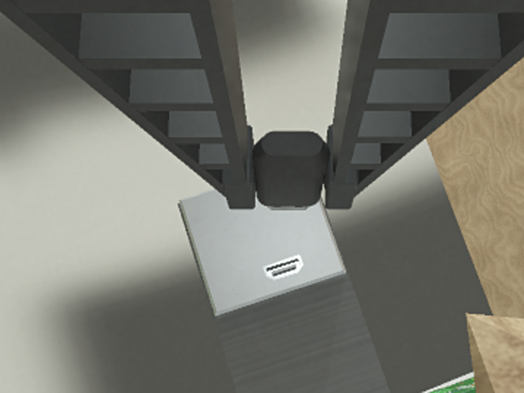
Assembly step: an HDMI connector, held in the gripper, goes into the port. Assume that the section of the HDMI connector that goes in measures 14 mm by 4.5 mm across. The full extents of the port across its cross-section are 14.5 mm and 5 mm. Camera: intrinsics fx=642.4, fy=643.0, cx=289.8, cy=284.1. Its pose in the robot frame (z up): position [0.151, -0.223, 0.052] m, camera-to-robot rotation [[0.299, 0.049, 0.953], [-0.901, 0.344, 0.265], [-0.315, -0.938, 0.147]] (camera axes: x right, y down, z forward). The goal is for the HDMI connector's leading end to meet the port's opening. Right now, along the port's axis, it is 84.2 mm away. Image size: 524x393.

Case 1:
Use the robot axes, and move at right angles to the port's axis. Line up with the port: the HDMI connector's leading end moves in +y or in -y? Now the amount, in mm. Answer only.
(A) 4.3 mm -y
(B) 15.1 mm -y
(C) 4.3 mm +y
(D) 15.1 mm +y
C
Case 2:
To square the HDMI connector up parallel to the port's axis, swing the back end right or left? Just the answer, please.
Left
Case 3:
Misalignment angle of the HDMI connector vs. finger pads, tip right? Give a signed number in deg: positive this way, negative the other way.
-1
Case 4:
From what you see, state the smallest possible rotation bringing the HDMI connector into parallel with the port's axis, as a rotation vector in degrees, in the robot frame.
[0, 0, -2]
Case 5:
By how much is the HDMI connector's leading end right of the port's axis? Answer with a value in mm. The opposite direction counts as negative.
+3.3
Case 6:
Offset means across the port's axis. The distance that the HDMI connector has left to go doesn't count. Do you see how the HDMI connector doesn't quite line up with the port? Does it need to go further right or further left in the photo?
It needs to go further left.
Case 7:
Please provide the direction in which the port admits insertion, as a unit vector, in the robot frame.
[0.95, 0.30, 0.00]
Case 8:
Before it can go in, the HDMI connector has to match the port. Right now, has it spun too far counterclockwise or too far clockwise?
clockwise
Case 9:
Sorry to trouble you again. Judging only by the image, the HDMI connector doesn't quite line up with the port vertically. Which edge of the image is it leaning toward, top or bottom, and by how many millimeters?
Top, 4.4 mm
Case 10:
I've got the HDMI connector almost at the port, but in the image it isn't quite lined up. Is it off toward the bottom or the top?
top
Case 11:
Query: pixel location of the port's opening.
(283, 268)
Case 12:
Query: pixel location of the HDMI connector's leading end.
(287, 203)
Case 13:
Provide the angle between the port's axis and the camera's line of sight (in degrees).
10
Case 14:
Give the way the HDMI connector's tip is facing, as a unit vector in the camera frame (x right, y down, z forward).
[-0.02, 0.16, 0.99]
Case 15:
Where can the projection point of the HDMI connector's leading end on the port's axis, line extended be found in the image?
(276, 217)
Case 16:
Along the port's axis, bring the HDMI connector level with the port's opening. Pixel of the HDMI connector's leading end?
(291, 258)
